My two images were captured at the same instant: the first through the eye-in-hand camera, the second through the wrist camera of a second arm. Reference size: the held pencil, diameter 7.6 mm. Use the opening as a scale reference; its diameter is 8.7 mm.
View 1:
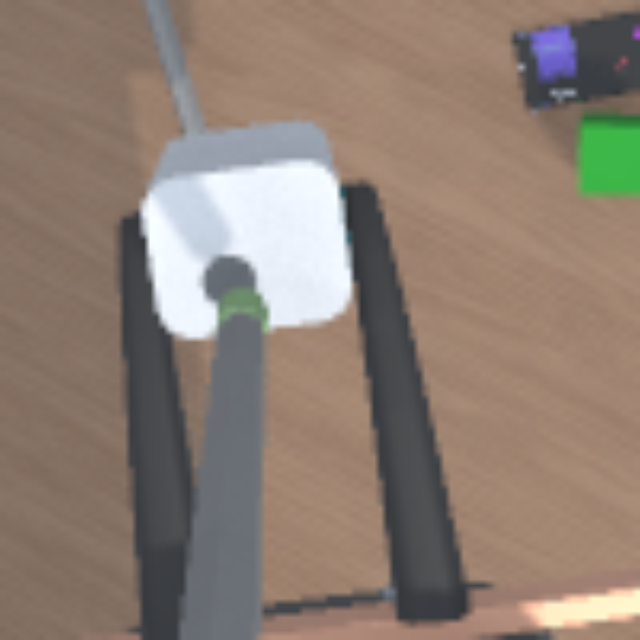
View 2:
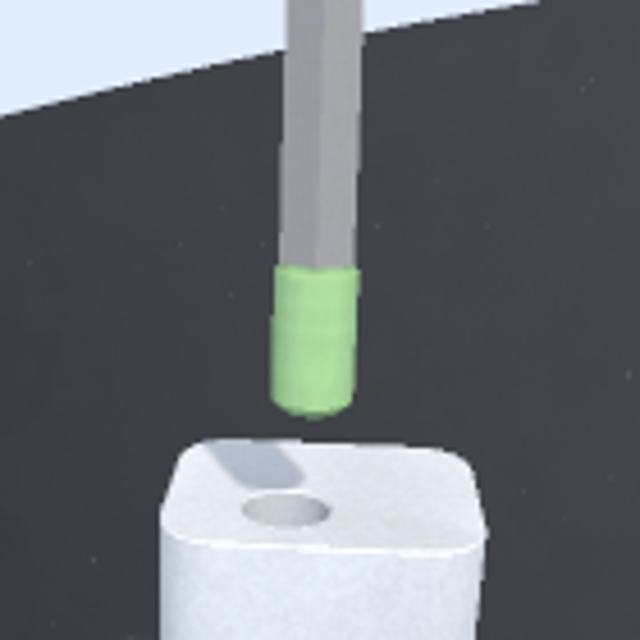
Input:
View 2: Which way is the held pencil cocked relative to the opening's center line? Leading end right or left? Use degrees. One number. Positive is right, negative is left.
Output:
0
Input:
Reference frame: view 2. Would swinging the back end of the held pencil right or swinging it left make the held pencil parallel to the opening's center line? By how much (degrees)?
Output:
0°
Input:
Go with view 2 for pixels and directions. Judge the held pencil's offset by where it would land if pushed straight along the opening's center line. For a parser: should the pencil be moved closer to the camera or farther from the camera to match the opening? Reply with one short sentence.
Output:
It should be moved farther from the camera.
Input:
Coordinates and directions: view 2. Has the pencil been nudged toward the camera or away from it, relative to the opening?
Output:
Toward it
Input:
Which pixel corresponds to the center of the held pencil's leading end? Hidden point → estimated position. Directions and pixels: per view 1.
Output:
(242, 309)
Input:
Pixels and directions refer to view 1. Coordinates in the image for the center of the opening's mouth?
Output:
(228, 282)
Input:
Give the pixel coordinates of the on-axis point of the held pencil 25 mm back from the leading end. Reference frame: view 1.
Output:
(239, 353)
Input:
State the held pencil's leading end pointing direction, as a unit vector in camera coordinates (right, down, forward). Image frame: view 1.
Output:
[0.06, -0.29, 0.96]
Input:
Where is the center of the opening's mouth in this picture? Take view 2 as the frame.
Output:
(285, 507)
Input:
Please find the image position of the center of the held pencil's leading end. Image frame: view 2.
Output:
(311, 407)
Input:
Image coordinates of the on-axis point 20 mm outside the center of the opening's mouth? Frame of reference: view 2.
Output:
(292, 311)
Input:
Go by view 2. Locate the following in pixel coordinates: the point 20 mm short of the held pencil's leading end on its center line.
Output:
(319, 195)
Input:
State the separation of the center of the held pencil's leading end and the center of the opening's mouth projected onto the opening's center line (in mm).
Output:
11
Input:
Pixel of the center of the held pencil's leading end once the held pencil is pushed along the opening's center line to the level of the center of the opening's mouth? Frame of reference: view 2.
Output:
(307, 517)
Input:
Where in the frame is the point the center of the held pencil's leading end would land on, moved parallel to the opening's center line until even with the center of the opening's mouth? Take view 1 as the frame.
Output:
(243, 292)
